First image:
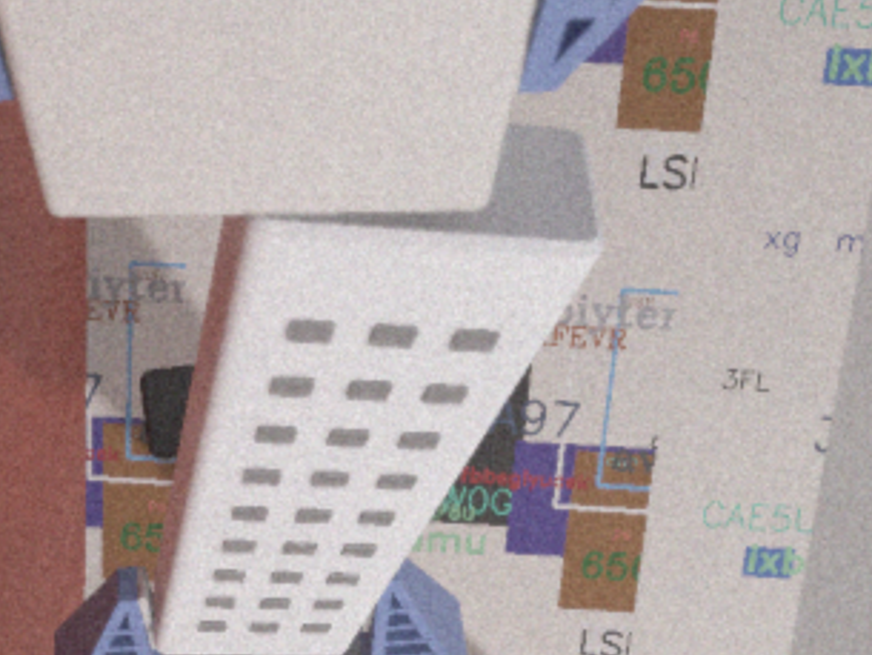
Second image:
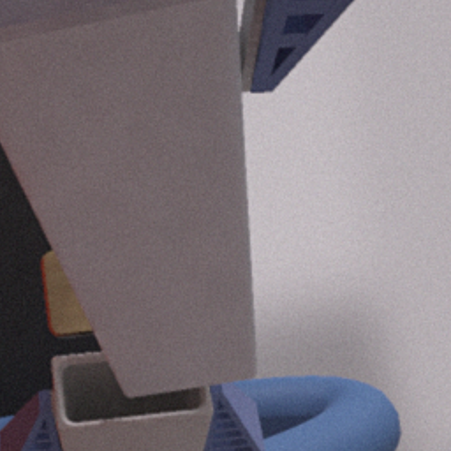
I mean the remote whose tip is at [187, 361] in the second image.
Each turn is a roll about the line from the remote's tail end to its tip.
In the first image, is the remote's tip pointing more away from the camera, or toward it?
toward

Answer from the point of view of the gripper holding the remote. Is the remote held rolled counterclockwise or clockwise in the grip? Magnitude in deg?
counterclockwise, 3°

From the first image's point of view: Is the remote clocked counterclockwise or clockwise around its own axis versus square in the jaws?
clockwise
